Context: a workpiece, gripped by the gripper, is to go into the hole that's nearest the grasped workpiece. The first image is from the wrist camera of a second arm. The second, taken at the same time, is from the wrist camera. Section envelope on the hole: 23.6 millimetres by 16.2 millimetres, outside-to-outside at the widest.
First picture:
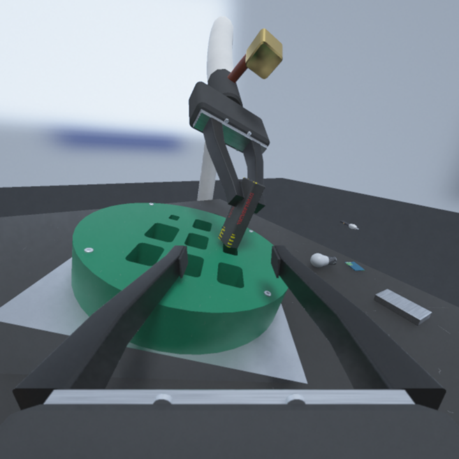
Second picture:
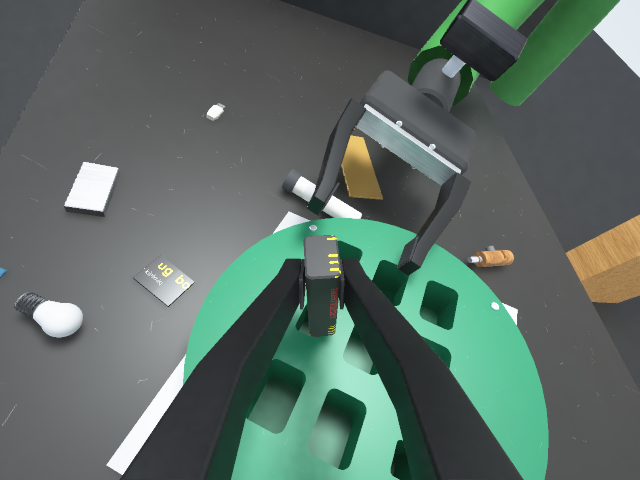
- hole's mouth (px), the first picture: [230, 249]
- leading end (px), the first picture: [227, 243]
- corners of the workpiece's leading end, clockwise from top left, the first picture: [218, 237], [228, 239], [237, 248], [226, 246]
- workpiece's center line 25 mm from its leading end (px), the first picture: [236, 221]
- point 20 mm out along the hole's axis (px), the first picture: [235, 232]
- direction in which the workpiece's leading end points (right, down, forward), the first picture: [-0.38, 0.89, 0.25]
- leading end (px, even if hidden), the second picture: [321, 318]
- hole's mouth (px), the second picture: [313, 317]
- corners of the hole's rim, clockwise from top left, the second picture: [310, 297], [333, 307], [318, 340], [293, 328]
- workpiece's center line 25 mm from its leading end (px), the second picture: [321, 299]
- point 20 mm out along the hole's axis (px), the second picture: [318, 302]
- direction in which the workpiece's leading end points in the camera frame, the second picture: [0.00, 0.60, 0.80]
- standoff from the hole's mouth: 5.7 mm
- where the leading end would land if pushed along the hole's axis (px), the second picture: [320, 322]
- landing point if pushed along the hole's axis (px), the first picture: [226, 247]

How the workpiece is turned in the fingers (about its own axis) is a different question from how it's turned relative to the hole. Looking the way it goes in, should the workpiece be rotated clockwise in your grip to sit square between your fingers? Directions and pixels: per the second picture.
Yes

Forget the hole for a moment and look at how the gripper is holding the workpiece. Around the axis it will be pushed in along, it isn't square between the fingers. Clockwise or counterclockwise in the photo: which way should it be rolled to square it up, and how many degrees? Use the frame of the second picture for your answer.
clockwise, 4 degrees

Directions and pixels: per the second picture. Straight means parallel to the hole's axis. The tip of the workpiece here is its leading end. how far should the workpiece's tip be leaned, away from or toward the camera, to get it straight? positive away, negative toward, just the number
-4°

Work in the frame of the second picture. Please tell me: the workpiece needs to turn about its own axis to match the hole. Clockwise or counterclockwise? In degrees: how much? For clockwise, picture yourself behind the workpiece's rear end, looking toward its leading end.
clockwise, 28°

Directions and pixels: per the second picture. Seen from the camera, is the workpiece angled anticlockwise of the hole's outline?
Yes

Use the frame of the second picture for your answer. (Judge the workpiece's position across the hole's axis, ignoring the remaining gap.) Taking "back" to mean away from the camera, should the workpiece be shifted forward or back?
back

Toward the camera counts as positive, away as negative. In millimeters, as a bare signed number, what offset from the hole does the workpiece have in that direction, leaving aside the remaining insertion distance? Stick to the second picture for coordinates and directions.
1.5

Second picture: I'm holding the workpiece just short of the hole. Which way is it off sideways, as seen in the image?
Right.

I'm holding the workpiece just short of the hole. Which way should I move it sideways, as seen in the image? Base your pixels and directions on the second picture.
Left.

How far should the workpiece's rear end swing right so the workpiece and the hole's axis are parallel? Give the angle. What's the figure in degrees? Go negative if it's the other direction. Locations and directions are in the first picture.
-6

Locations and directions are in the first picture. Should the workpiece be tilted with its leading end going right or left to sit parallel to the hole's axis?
right

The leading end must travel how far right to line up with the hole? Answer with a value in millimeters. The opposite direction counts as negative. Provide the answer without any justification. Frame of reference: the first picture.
4.7
